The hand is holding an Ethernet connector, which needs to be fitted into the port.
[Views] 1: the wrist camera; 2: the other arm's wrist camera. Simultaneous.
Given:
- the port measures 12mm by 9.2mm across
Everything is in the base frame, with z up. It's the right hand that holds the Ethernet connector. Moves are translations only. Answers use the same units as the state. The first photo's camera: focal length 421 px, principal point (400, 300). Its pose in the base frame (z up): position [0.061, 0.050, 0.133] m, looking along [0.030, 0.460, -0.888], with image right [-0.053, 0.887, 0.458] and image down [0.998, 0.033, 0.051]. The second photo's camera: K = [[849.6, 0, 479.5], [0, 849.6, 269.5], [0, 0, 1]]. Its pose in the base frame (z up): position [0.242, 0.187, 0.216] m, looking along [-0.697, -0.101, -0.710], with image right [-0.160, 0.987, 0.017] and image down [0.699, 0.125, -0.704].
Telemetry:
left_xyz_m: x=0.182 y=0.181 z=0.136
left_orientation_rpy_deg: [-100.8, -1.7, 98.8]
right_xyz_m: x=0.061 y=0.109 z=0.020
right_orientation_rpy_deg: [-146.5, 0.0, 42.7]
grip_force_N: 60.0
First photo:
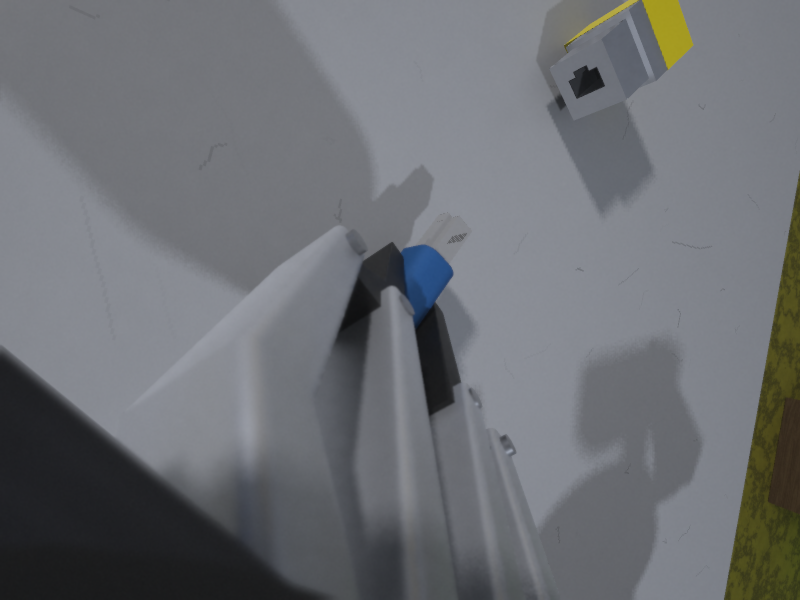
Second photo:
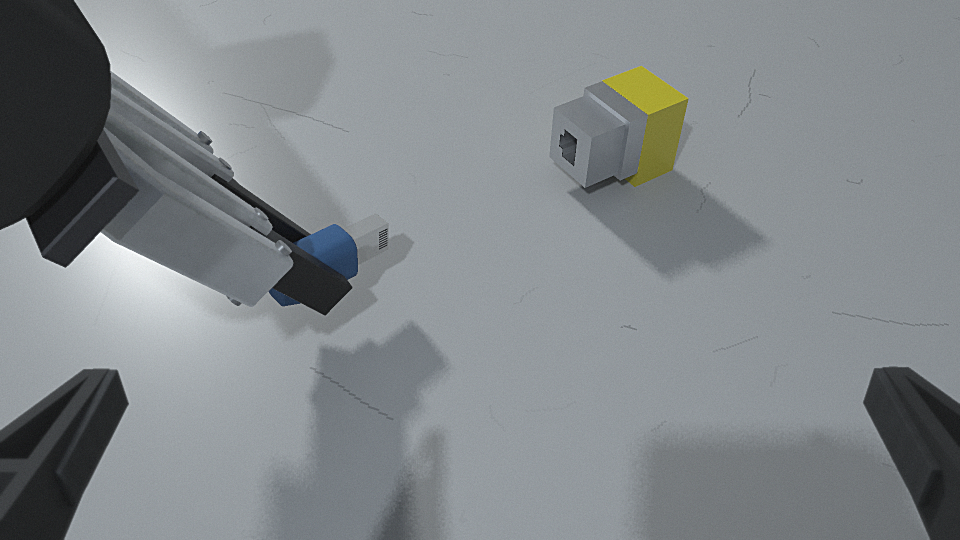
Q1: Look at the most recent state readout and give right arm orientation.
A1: [-146.5, 0.0, 42.7]
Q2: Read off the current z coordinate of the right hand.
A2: 0.020 m
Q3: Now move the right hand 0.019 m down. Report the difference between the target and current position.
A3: x=0.000 y=0.000 z=-0.019
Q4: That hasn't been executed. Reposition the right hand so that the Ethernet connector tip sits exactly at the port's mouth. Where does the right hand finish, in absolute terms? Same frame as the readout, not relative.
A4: x=0.001 y=0.167 z=0.018
